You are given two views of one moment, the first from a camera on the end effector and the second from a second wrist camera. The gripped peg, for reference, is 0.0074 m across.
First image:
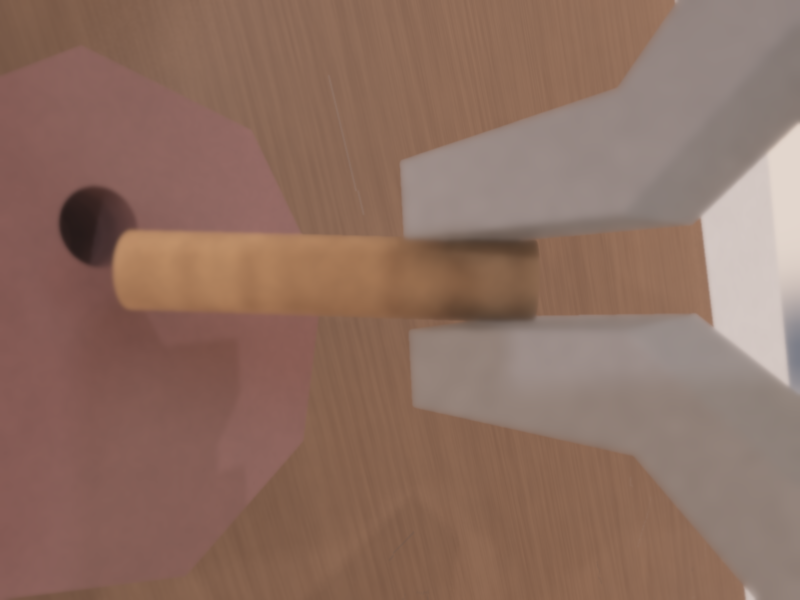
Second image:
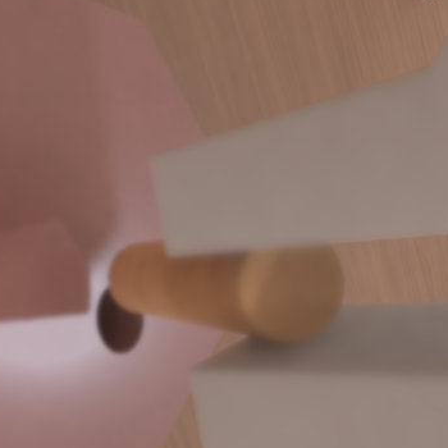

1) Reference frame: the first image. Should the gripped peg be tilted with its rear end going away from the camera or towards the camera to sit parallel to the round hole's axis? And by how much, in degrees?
towards, 34°
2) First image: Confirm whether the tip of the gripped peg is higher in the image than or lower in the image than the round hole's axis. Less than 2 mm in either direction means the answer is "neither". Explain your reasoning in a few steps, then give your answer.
Leading end at [132, 269], round hole at [99, 227]
Gap along the axis ≈ 4.5 mm
Pushed straight in, it lands at [107, 272]
Its miss has a component of 46.0 px down in the image
Scale that way ≈ 10.4 px/mm
Offset = 46.0 / 10.4 = 4.4 mm
Final answer: lower
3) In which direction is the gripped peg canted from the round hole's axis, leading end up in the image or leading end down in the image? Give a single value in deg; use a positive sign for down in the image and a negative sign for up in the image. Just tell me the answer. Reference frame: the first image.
-9
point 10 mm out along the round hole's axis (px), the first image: [158, 216]
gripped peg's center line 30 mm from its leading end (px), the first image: [453, 279]
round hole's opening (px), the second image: [120, 317]
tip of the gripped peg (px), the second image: [141, 277]
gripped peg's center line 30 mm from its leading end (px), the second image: [250, 283]
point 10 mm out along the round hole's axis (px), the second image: [193, 315]
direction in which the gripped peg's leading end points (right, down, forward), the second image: [-0.29, -0.05, 0.96]
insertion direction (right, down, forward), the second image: [-0.78, 0.02, 0.62]
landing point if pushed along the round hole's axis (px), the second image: [110, 279]
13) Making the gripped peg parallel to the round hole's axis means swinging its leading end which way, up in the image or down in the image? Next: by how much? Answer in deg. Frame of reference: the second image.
down, 3°
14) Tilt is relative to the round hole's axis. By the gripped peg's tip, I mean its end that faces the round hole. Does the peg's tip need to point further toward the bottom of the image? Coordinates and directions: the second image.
Yes
